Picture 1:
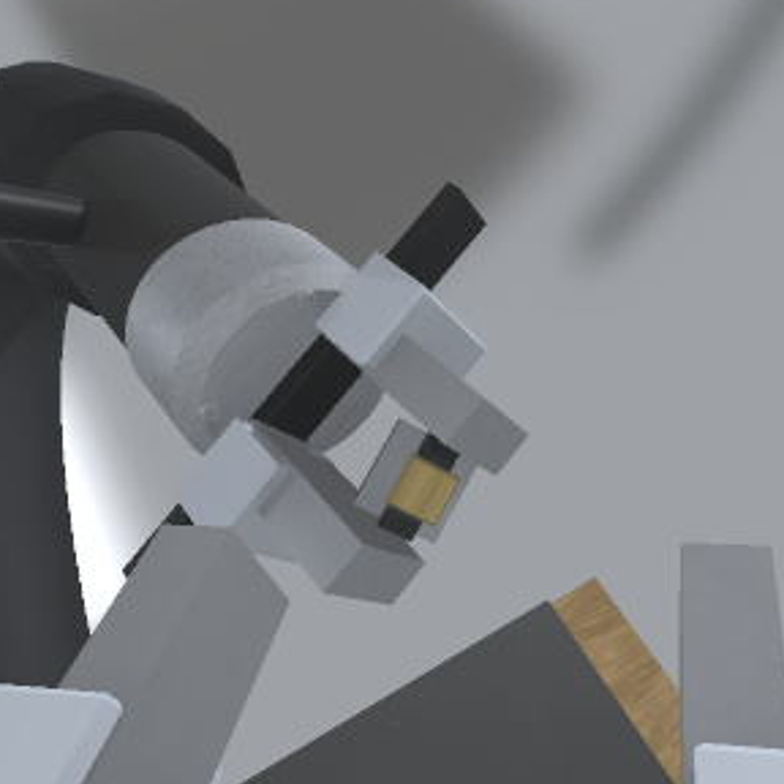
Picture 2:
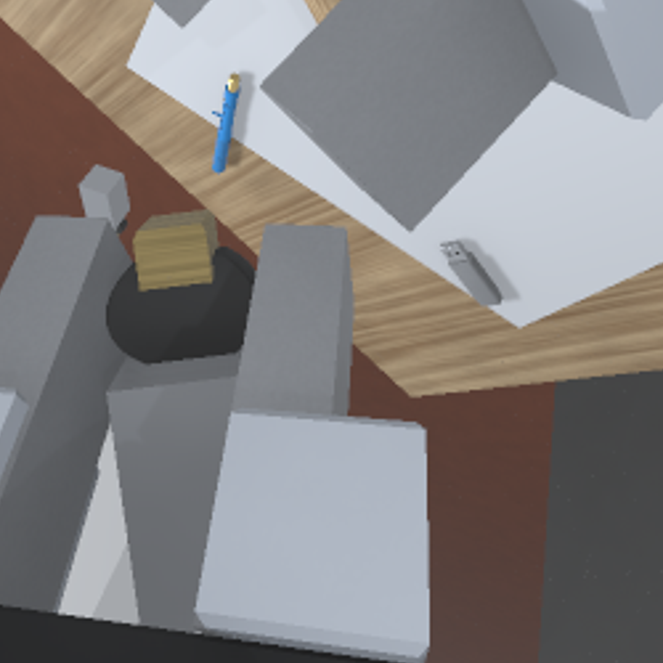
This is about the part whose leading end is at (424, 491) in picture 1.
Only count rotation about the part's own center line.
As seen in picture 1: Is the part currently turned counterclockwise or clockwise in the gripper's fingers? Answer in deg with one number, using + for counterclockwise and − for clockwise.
10

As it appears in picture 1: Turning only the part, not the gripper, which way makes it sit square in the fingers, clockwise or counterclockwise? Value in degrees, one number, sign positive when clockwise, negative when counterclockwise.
10

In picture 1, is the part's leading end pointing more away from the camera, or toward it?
Toward

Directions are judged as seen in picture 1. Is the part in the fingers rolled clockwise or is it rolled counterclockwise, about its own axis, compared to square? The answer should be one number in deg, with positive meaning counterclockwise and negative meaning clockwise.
10
